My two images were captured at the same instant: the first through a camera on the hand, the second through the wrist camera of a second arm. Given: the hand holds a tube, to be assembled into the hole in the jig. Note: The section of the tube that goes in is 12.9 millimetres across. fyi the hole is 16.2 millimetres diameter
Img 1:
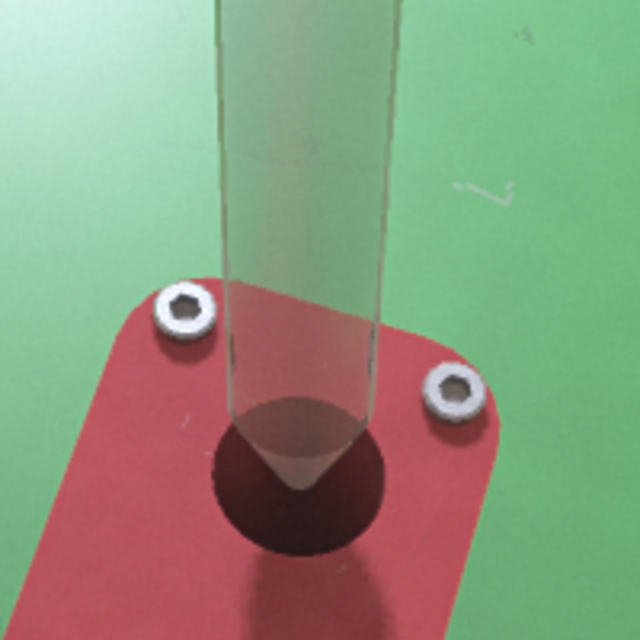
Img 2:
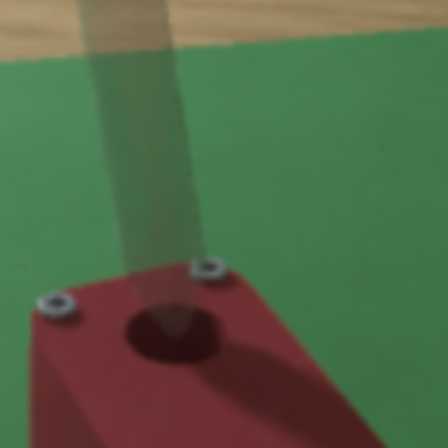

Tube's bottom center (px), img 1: (299, 474)
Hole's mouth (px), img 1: (299, 475)
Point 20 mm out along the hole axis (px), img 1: (320, 377)
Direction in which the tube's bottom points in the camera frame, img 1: [0.01, 0.54, 0.84]
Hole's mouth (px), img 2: (176, 333)
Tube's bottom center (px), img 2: (176, 331)
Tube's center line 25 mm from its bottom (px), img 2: (152, 188)
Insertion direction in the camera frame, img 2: [-0.05, 0.90, 0.43]
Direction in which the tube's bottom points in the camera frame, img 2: [0.14, 0.93, 0.34]
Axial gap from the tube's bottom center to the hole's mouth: 0.5 mm
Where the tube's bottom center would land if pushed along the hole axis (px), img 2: (176, 334)
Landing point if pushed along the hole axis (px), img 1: (298, 476)
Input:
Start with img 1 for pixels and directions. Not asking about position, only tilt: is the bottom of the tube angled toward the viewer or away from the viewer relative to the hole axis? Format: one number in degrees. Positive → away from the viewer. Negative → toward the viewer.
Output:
-10.2
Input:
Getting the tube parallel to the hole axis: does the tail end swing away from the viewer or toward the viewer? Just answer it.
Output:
Toward
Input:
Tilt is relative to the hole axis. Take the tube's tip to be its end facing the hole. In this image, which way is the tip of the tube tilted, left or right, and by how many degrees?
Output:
Right, 6.3 degrees
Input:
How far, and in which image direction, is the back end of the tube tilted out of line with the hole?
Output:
6.3° to the left
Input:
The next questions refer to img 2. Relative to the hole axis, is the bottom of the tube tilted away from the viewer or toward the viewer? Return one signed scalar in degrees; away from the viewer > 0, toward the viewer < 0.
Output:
-5.3
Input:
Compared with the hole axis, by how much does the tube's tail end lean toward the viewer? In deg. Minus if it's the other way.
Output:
-5.3
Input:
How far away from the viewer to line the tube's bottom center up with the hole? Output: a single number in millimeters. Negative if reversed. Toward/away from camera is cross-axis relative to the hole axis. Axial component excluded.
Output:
0.1
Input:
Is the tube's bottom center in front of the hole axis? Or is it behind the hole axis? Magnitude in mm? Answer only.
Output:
0.1 mm in front
